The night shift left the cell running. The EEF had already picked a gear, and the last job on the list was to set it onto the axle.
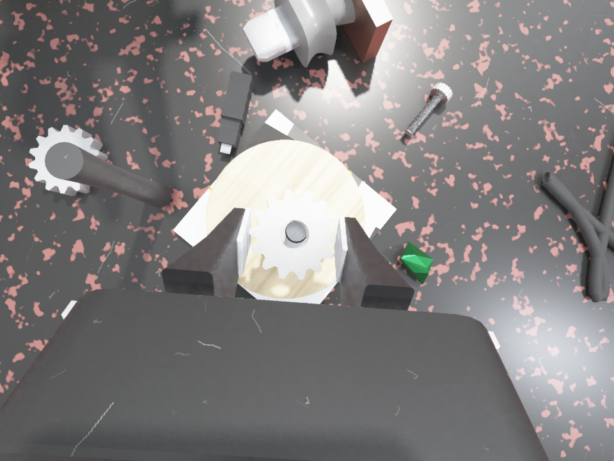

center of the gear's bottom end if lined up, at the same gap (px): [297, 229]
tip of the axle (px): [297, 230]

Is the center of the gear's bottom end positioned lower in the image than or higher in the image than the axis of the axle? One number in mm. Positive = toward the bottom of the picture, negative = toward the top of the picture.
2

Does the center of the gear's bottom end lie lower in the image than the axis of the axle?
yes
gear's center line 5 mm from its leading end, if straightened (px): [292, 234]

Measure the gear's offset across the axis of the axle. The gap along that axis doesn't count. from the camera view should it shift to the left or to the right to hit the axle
to the right

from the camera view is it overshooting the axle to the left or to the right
to the left
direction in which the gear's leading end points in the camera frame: [-0.13, 0.01, 0.99]
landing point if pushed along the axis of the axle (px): [292, 235]
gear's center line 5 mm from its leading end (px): [293, 234]

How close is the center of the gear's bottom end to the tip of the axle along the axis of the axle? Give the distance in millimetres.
Unclear when looking along the axis: about 8 to 27 mm. A side view would help.
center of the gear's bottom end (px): [292, 234]
